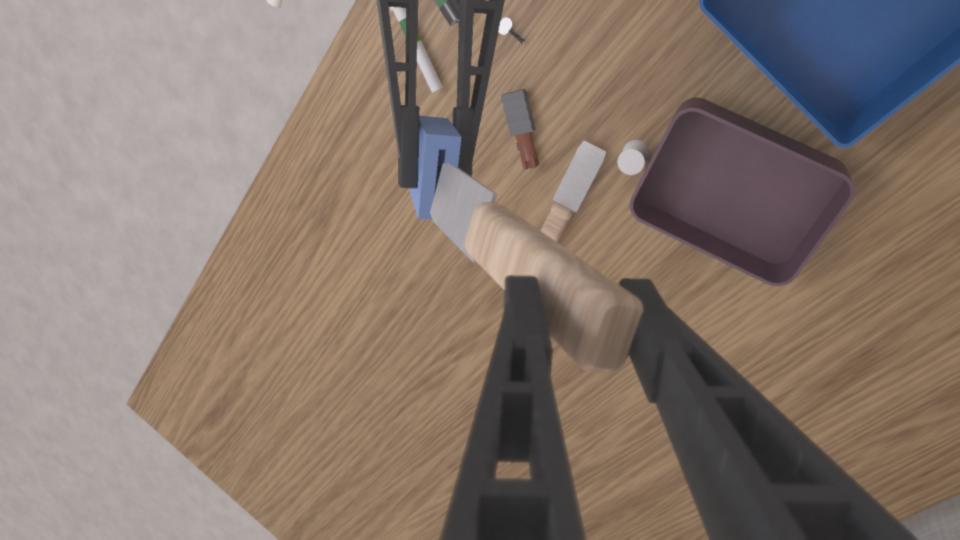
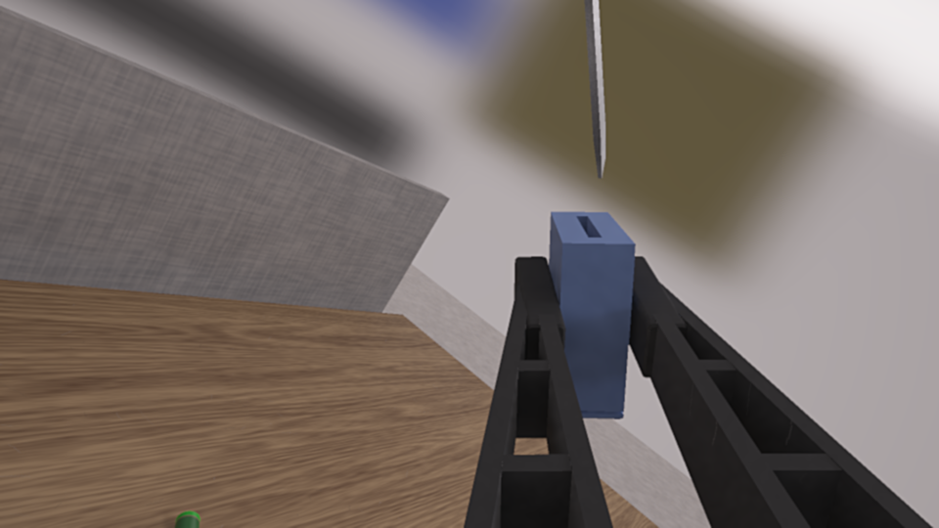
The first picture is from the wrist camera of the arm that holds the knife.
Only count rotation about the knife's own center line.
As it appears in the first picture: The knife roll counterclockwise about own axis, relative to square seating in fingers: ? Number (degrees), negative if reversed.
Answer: -14.8

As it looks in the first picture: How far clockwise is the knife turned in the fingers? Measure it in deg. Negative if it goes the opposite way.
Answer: +14.8

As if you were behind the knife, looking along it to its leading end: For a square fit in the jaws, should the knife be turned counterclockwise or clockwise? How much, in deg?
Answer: Counterclockwise, 14.8°

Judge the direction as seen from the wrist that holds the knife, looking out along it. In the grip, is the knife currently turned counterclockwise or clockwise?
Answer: Clockwise
